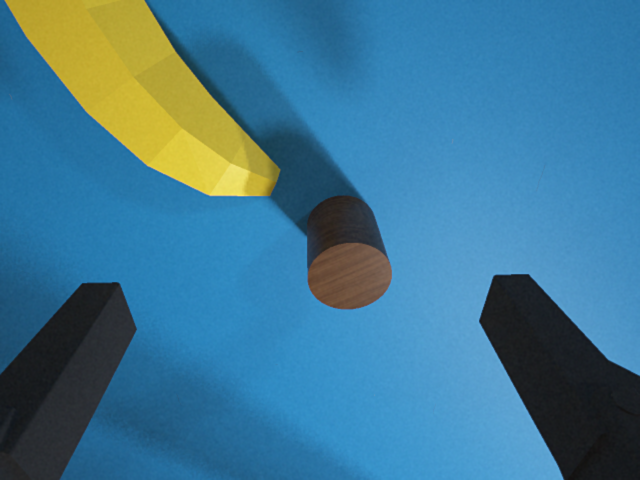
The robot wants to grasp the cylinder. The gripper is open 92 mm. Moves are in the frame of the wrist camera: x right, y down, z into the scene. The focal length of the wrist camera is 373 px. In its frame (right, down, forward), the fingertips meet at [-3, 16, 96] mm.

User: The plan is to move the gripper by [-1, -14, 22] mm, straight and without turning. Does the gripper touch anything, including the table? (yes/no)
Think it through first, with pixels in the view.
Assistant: Path of the gripper's tip: [309, 303] to [308, 247]
Height above the table: 60 mm to 34 mm
Nothing is in the way.
Answer: no

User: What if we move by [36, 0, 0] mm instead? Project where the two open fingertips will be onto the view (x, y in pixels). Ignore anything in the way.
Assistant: [268, 307] and [621, 299]
